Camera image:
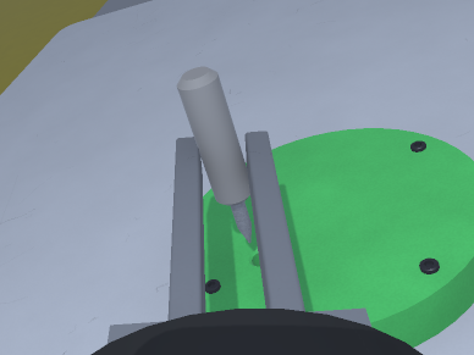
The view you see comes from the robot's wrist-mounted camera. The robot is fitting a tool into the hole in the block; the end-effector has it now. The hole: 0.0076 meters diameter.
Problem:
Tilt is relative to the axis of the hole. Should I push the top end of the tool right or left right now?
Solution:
Left
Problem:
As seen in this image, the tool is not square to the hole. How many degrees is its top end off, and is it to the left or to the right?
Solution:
3 degrees, to the right
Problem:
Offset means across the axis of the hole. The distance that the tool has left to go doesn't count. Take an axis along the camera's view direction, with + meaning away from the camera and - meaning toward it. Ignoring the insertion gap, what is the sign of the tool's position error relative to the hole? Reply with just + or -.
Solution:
-
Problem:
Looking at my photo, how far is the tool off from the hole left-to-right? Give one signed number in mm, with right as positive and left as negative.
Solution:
-2.0 mm
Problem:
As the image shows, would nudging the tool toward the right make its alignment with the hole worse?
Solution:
No
